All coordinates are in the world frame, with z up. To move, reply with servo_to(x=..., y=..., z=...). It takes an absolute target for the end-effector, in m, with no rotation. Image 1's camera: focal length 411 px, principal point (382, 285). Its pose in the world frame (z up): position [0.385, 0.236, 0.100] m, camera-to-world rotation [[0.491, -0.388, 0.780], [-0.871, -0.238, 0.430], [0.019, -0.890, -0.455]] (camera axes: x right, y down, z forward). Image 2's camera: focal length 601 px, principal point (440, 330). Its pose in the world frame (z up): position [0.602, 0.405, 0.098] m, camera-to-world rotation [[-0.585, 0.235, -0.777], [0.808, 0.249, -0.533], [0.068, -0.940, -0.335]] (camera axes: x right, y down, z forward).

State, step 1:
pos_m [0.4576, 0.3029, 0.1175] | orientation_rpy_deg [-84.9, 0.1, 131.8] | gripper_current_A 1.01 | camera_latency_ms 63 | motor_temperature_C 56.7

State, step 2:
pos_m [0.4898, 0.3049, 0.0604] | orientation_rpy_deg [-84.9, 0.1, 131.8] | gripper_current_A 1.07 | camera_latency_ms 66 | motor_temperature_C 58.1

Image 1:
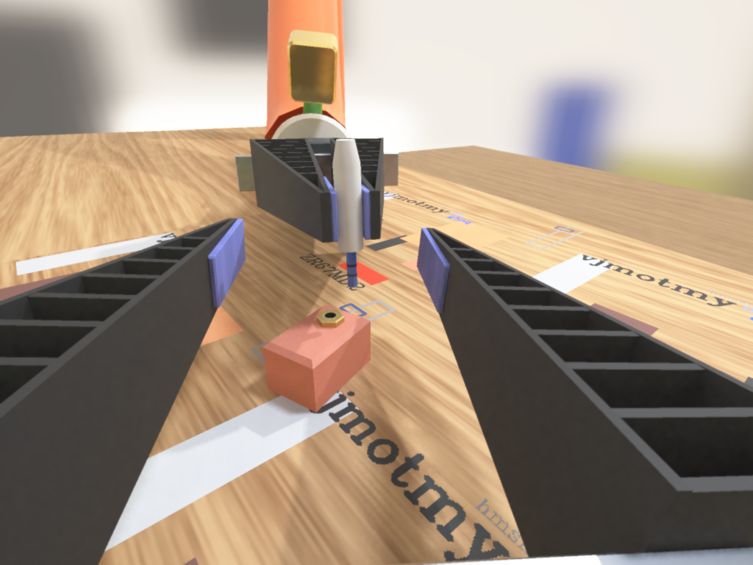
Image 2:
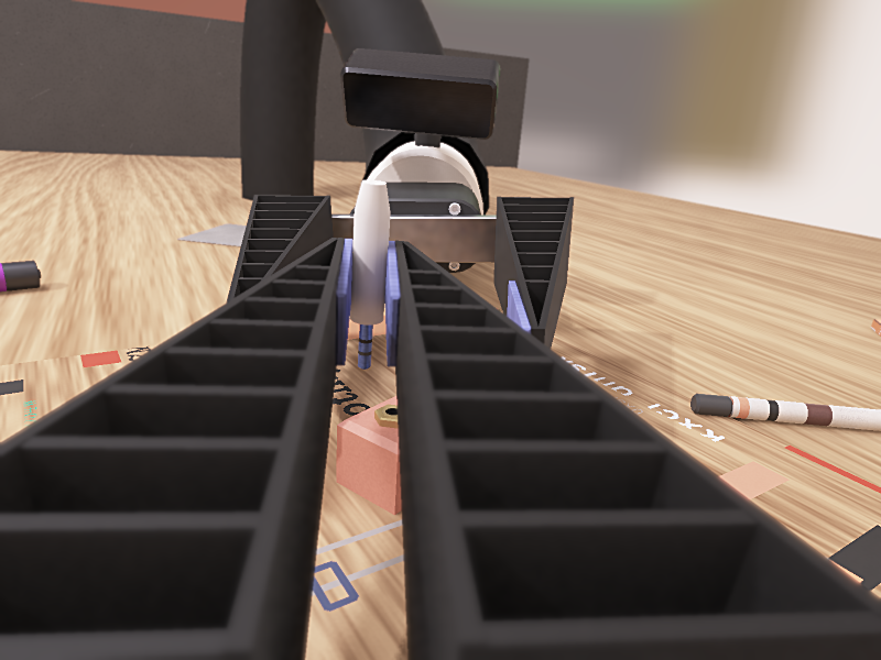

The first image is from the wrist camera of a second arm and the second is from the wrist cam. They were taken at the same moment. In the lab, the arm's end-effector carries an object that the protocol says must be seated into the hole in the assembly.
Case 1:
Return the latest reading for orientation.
[-84.9, 0.1, 131.8]
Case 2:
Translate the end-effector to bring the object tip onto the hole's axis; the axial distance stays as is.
servo_to(x=0.4857, y=0.3122, z=0.0604)
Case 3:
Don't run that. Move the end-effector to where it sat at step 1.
servo_to(x=0.4576, y=0.3029, z=0.1175)
